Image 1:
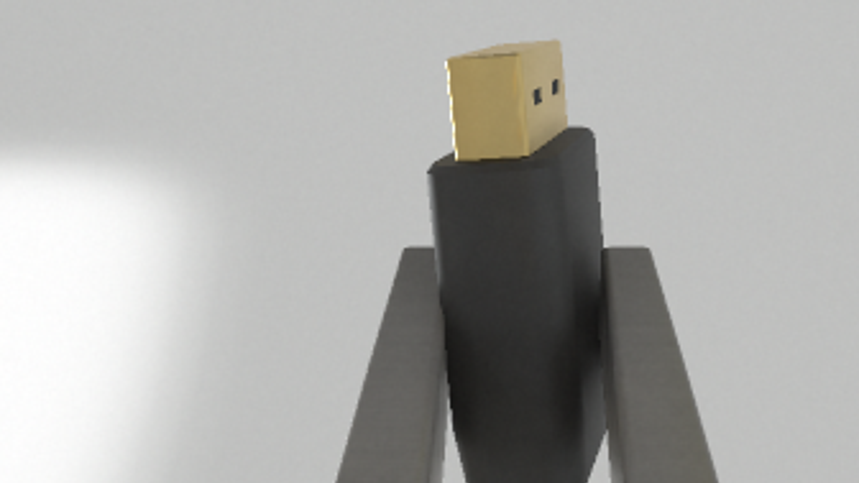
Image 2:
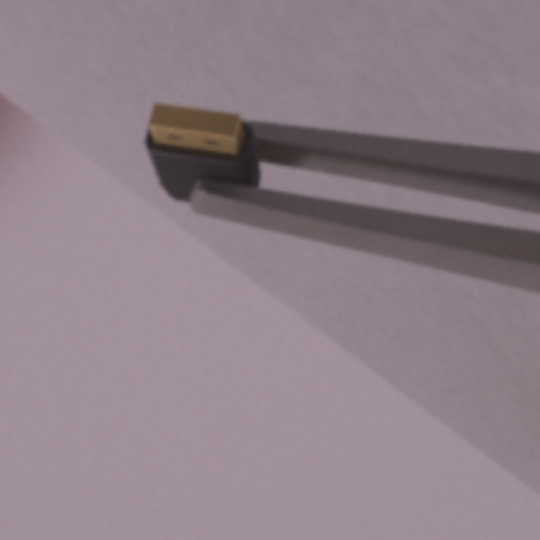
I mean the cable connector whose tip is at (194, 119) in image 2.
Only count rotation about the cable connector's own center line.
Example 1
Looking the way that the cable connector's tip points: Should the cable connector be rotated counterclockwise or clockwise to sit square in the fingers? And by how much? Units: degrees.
11 degrees clockwise
